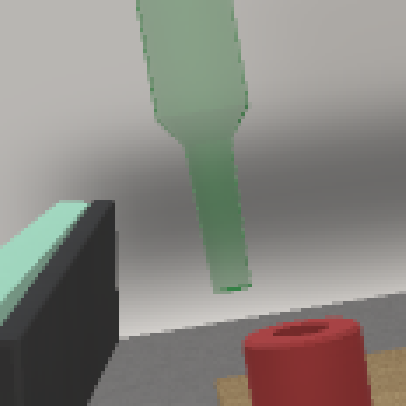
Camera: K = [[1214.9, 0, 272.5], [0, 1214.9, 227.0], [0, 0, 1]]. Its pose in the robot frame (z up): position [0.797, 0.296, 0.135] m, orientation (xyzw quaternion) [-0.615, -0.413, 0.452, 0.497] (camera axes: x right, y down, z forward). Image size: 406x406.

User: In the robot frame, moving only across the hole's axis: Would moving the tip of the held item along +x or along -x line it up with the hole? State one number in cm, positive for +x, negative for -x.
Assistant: 0.82
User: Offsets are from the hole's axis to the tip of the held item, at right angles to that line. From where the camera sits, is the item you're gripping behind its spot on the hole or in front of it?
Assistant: Behind
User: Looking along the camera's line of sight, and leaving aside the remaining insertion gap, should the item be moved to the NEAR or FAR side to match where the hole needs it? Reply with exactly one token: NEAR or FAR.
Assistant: NEAR
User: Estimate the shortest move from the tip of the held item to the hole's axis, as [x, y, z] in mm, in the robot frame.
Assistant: [8.2, 4.3, 0.0]
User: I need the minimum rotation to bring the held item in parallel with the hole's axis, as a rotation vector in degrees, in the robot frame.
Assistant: [0, 2, 0]
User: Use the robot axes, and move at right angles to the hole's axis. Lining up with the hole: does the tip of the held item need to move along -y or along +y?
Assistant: +y
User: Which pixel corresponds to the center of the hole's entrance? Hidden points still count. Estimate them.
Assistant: (301, 329)
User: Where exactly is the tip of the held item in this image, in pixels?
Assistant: (232, 289)
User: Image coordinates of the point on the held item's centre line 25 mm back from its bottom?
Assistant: (190, 40)
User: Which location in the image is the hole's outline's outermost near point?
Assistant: (302, 335)
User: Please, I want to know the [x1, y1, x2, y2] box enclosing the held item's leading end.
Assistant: [213, 285, 251, 292]
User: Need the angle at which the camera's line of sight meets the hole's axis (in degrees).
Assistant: 79°
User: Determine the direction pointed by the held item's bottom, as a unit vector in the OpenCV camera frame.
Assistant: [0.16, 0.98, 0.06]
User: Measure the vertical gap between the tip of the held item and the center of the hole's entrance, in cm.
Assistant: 0.38 cm
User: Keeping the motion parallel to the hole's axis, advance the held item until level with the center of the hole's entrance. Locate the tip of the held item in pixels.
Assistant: (238, 326)
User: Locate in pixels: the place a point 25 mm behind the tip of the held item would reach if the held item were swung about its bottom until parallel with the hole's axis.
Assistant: (194, 39)
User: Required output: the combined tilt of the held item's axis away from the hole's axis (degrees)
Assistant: 2°
